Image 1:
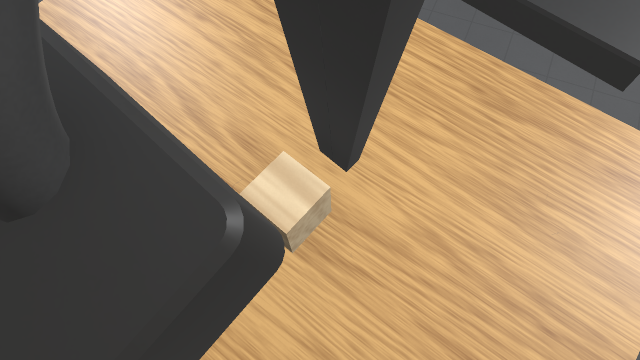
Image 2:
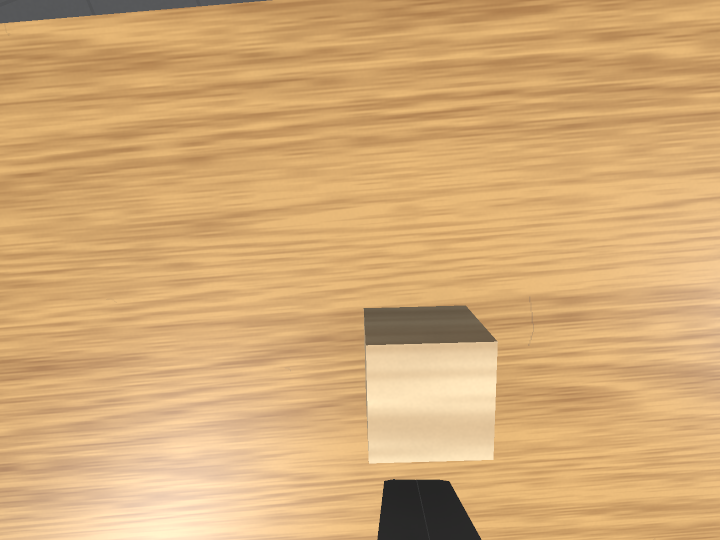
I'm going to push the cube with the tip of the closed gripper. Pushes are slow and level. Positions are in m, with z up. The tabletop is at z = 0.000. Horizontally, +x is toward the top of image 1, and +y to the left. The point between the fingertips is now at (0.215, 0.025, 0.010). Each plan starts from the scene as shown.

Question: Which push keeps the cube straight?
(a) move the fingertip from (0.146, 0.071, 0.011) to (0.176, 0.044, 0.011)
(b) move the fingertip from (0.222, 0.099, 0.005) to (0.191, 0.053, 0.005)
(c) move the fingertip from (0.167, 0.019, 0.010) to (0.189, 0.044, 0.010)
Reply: (c)

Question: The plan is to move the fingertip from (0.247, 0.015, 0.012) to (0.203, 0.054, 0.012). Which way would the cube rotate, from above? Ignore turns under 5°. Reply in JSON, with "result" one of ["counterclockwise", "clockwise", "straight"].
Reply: {"result": "counterclockwise"}

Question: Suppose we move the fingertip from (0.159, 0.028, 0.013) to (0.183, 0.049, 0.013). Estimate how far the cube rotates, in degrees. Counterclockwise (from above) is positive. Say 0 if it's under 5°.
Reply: -28

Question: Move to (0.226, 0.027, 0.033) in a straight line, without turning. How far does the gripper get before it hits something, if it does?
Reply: All the way
